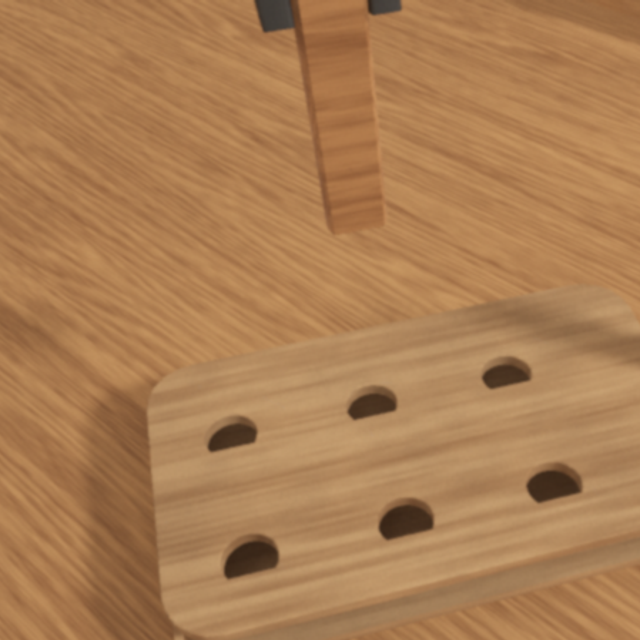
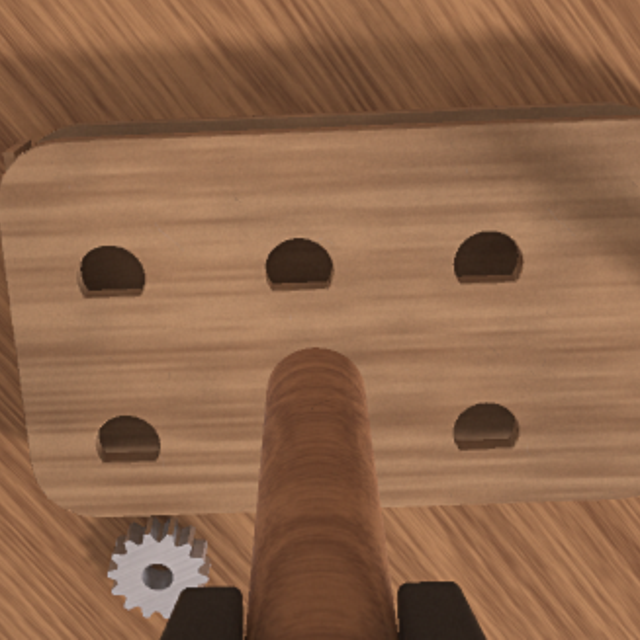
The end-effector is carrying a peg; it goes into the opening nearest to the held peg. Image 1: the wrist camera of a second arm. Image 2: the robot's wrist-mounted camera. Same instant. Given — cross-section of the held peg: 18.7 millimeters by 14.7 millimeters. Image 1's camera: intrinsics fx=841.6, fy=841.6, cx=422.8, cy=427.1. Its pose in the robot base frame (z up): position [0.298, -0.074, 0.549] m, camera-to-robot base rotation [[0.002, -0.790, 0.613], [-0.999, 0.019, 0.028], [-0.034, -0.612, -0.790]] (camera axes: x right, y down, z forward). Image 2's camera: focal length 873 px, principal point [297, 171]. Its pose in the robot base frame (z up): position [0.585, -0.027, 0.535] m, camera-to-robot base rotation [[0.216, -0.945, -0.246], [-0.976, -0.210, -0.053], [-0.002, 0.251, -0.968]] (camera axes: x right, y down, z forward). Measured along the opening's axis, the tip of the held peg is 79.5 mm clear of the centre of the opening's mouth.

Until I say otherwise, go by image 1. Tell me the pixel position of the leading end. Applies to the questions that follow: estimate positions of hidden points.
[356, 221]

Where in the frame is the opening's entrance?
[371, 403]

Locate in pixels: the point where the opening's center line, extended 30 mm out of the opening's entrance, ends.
[364, 349]

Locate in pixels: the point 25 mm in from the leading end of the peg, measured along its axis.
[347, 150]

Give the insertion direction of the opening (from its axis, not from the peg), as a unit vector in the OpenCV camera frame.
[0.03, 0.61, 0.79]

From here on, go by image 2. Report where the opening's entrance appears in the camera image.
[298, 271]

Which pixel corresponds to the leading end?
[315, 390]

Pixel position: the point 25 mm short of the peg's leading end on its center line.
[317, 466]

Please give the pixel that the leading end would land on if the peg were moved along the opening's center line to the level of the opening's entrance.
[310, 250]

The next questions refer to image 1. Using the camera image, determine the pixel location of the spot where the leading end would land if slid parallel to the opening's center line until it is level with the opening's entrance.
[376, 390]

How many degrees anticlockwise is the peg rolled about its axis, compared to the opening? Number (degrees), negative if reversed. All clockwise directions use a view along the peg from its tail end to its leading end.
-1

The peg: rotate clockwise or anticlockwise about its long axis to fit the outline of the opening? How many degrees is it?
Anticlockwise, 1°

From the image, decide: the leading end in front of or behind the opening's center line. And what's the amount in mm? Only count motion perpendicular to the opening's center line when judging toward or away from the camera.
Behind, 6.5 mm

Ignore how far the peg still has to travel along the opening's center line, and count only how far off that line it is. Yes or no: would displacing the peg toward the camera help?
Yes

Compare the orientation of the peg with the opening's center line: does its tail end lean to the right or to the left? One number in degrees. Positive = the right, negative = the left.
0

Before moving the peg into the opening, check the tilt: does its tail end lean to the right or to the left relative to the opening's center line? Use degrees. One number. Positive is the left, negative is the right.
0
